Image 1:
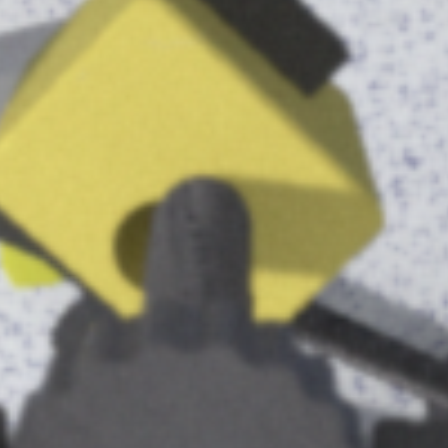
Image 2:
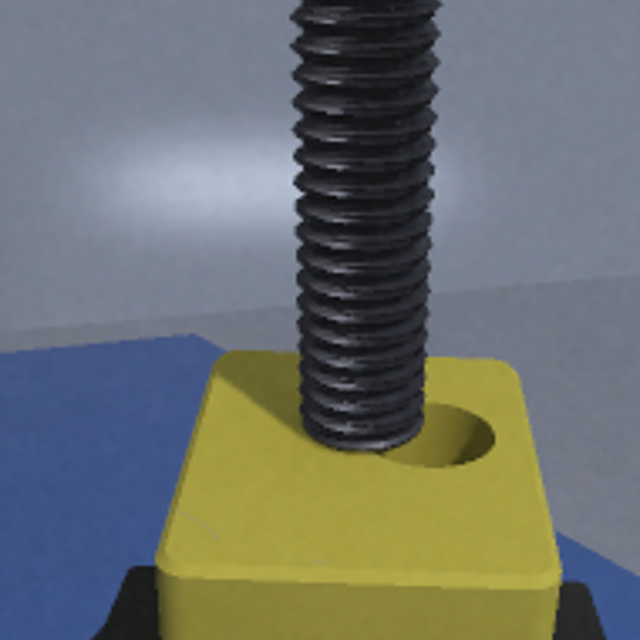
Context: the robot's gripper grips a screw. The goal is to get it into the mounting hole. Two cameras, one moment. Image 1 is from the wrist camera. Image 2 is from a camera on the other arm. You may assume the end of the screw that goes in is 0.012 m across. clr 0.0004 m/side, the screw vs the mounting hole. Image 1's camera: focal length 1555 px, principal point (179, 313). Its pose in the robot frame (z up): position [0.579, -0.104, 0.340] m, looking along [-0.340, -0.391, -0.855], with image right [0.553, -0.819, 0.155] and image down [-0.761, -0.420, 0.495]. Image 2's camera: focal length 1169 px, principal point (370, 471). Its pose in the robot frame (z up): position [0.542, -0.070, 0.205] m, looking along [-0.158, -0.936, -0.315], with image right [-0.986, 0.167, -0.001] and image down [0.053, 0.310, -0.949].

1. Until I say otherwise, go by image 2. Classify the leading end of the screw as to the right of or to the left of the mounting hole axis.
Left
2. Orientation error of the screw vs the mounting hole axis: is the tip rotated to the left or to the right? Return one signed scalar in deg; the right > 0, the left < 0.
+1
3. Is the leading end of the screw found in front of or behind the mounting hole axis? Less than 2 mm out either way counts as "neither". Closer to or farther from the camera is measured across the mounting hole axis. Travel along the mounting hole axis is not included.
neither
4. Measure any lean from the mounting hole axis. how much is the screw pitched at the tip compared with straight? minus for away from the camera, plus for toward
-2°
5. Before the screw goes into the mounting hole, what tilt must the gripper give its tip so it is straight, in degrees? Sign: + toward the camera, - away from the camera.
+2°
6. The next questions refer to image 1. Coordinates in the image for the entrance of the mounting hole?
(164, 248)
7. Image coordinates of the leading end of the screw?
(203, 219)
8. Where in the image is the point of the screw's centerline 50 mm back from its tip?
(193, 384)
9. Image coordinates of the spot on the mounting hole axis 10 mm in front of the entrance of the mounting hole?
(161, 279)
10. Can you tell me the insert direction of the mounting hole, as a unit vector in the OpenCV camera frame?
[0.02, -0.39, 0.92]
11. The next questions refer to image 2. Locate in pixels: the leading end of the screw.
(362, 423)
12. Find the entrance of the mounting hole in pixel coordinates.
(427, 433)
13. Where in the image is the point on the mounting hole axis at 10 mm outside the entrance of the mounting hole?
(433, 335)
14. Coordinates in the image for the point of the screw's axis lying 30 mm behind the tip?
(365, 102)
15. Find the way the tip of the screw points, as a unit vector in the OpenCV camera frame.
[-0.01, 0.84, 0.54]
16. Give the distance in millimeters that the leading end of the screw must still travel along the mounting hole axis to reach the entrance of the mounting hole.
0.4 mm
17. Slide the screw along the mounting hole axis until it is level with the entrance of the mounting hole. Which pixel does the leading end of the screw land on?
(361, 427)
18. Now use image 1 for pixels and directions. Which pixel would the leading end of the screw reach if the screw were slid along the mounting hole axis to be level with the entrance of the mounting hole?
(203, 218)
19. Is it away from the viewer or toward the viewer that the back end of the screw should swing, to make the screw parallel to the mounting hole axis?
Away
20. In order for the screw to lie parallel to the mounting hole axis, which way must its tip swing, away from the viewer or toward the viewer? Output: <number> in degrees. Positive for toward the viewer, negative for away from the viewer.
+2
